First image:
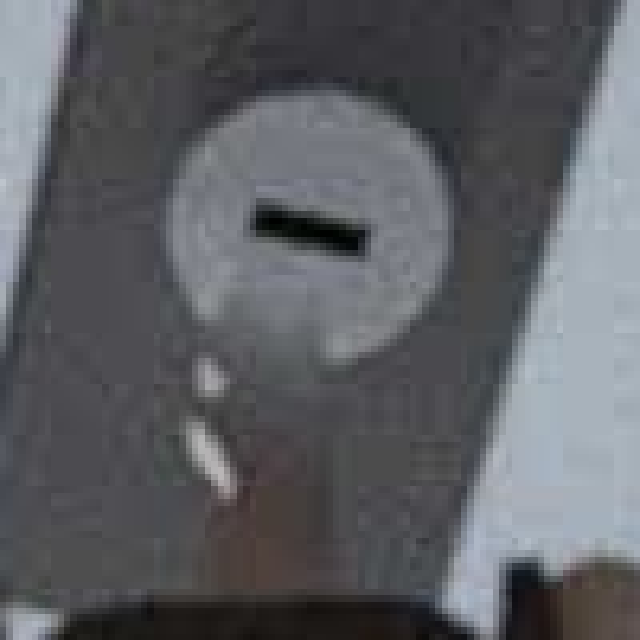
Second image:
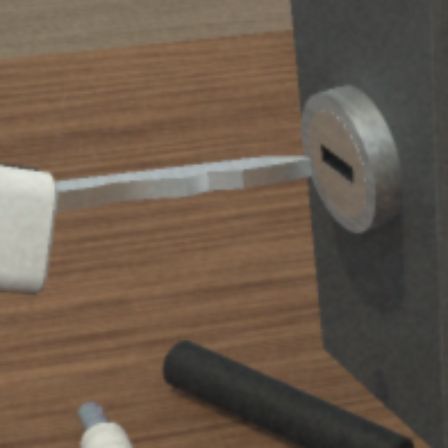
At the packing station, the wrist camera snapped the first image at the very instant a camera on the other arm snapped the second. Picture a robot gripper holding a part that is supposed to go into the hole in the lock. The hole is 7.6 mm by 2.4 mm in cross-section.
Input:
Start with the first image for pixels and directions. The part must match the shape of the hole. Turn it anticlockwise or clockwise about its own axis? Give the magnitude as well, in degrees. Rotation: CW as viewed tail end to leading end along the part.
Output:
16° clockwise
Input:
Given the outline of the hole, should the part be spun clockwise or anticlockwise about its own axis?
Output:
clockwise
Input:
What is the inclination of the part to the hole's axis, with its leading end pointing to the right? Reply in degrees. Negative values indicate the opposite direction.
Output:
3
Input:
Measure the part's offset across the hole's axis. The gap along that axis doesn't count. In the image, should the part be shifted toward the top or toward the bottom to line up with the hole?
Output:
Toward the top
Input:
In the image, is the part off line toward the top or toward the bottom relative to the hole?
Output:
Toward the bottom
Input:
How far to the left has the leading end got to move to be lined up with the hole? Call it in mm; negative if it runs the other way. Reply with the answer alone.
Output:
-3
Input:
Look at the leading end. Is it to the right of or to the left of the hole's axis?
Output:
left
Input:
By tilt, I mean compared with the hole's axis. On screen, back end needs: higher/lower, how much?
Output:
Higher, 10°
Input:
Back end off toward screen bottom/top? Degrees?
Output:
Toward screen bottom, 10°
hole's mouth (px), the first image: (310, 231)
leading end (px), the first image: (258, 288)
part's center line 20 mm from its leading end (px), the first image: (258, 464)
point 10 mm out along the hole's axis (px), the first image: (324, 273)
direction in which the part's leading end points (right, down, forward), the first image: [0.00, -0.48, 0.88]
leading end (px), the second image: (306, 166)
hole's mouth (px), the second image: (337, 164)
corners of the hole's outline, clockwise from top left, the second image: (320, 143), (353, 167), (354, 185), (322, 160)
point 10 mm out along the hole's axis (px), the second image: (264, 188)
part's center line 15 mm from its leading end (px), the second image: (187, 180)
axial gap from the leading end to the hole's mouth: 6 mm
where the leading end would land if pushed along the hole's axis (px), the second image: (348, 152)
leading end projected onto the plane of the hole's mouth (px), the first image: (253, 263)
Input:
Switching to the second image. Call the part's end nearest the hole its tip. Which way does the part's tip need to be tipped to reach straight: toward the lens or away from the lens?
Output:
Toward the lens, by 6°.
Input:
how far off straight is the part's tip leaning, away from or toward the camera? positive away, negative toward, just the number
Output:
+6°
